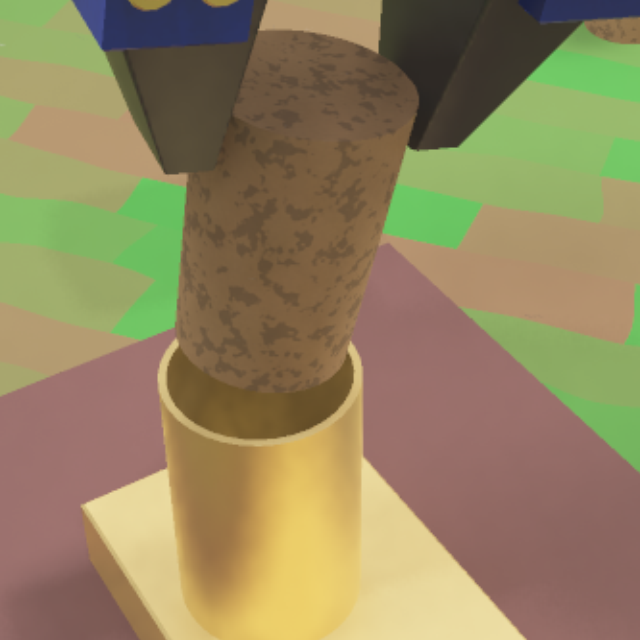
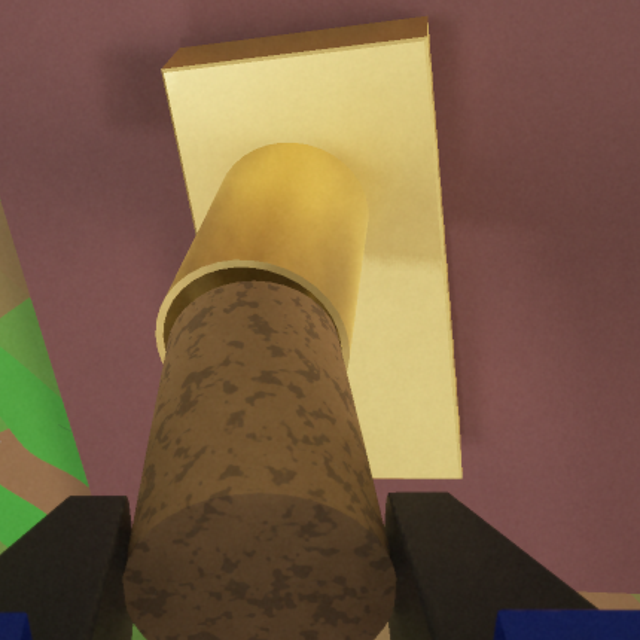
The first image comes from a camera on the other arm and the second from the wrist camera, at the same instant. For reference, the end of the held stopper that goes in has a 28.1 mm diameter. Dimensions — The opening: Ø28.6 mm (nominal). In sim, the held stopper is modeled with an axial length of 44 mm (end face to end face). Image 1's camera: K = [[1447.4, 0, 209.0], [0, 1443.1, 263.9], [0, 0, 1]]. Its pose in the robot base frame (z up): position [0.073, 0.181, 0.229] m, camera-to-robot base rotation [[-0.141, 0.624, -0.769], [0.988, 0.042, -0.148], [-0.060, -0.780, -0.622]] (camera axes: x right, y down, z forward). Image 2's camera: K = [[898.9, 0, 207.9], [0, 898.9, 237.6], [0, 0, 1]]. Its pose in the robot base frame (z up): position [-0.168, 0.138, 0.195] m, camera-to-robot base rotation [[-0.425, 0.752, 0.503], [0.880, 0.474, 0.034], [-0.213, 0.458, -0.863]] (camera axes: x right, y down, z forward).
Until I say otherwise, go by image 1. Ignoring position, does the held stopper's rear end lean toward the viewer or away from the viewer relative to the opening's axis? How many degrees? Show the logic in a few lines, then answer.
If it were straight, the held stopper would be seen about 49° from end-on
It's seen about 52° from end-on
Its rear end leans 52 - 49 = 3° away from the viewer, so its tip points toward the viewer
So: Away, 3°

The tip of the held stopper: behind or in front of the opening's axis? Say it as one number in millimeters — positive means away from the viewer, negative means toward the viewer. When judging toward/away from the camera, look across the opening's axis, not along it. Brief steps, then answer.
Image 1: tip at (261, 335), opening at (259, 372)
Image 2: tip at (253, 354), opening at (250, 346)
Let g be the gap along the axis, d the offset away from image 1's camera, and s the offset to the right in image 1
s ≈ 0.5 mm
In image 1 it looks 5.6 mm out along the axis: 0.73 g + 0.68 d = 5.6
In image 2 it looks 1.1 mm out along the axis: 0.58 g - 0.81 d + 0.06 s = 1.1
Solving: g = 5.3 mm, d = 2.5 mm
So: 2.5

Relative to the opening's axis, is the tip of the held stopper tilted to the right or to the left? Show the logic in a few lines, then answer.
Tip at (261, 335)
30 mm back along its center line: (292, 168)
If it were straight, that would be at (253, 172)
The difference has a component of 39.3 px to the right
At about 7.24 px/mm, that's 39.3 / 7.24 = 5.4 mm
Its rear end leans asin(5.4 / 30) = 10° that way, so its tip points to the left
So: Left

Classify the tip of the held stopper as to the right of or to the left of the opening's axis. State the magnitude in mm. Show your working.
Tip at (261, 335), opening at (259, 372)
Gap along the axis ≈ 5.3 mm
Pushed straight in, it lands at (262, 361)
Its miss has a component of 3.5 px to the right
Scale that way ≈ 6.57 px/mm
Offset = 3.5 / 6.57 = 0.5 mm
So: Right, 0.5 mm
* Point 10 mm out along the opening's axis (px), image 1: (257, 322)
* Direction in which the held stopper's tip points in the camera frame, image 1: [-0.12, 0.80, 0.59]
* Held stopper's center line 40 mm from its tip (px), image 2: (258, 566)
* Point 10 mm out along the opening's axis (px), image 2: (239, 384)
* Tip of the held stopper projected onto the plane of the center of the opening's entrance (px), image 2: (258, 335)
